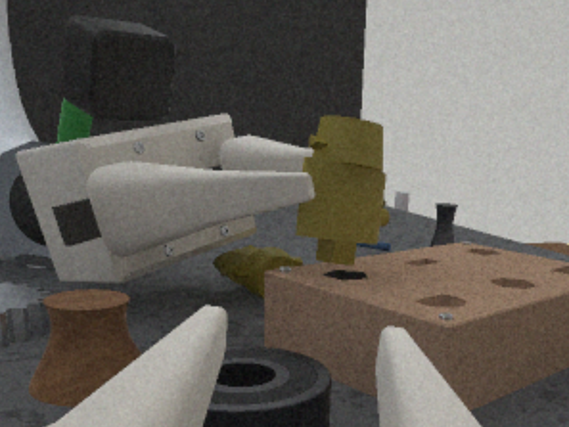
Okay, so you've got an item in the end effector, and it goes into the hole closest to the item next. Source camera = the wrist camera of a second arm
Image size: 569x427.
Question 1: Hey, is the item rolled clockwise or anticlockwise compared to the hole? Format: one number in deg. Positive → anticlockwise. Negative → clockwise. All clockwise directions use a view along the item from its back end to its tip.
0.0
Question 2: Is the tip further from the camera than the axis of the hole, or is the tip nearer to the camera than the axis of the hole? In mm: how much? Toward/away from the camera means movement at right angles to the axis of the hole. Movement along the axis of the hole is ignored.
Can't tell exactly from this view: somewhere between 5.0 mm nearer and 9.0 mm further. I'd look again from closer, or from another side.
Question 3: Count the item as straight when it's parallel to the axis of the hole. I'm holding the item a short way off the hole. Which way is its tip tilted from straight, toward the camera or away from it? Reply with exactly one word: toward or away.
toward
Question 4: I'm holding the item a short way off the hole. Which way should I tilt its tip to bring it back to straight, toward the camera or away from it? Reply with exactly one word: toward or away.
away
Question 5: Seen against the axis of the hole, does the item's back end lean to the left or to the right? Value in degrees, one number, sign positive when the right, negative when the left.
4.5
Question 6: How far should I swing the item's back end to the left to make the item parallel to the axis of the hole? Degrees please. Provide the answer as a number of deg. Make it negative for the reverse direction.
4.5
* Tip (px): [335, 262]
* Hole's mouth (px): [346, 274]
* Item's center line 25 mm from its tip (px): [343, 195]
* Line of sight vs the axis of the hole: 77.4 degrees
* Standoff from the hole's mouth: 3.6 mm
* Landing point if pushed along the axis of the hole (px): [335, 272]
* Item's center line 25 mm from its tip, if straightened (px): [338, 195]
